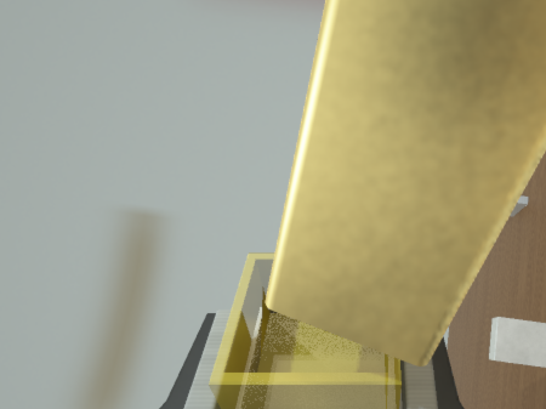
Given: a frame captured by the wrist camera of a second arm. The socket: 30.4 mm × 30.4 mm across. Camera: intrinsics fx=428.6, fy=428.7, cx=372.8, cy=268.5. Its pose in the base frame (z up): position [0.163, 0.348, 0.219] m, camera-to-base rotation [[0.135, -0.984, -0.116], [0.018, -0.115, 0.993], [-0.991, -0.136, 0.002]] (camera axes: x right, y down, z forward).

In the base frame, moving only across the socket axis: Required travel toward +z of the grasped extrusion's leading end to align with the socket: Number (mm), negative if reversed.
10.6
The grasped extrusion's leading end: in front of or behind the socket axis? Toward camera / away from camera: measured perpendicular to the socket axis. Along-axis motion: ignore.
in front
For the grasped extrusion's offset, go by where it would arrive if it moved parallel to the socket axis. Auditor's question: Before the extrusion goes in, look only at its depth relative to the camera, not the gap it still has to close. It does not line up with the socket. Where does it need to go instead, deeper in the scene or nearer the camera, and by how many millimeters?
Deeper in the scene, 2.0 mm
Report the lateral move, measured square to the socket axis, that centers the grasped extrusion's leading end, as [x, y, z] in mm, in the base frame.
[-1.0, 0.4, 10.6]
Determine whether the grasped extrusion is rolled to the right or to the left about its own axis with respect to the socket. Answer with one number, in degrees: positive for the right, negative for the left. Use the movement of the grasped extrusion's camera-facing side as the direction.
-14
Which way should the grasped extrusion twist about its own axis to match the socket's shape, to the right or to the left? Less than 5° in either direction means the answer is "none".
right
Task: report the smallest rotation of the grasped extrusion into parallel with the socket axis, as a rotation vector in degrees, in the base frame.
[-9, -13, -10]
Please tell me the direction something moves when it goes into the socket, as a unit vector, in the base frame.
[-0.78, 0.62, -0.09]
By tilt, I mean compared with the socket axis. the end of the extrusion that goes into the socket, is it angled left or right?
left
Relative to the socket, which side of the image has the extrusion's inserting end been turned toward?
Left
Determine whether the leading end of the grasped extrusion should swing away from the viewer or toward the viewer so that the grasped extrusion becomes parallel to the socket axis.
away
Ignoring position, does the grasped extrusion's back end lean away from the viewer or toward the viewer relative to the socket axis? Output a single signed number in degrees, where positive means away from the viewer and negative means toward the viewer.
7
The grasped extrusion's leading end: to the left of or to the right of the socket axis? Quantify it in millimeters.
right, 10.5 mm
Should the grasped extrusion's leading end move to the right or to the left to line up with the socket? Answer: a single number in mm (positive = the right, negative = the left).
-10.5
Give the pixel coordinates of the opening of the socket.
(314, 308)
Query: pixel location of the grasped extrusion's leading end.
(364, 288)
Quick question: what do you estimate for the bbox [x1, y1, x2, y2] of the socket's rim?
[223, 258, 388, 372]
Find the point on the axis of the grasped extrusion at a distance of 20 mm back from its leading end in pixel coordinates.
(396, 200)
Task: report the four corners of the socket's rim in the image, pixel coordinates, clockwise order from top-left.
(255, 258), (385, 258), (388, 372), (223, 372)
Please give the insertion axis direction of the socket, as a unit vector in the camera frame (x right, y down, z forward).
[0.00, 0.71, 0.71]
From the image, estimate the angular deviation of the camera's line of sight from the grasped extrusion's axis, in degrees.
53°
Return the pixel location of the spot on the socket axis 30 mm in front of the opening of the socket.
(295, 188)
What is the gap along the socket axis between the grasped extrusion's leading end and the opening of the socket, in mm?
7.2 mm
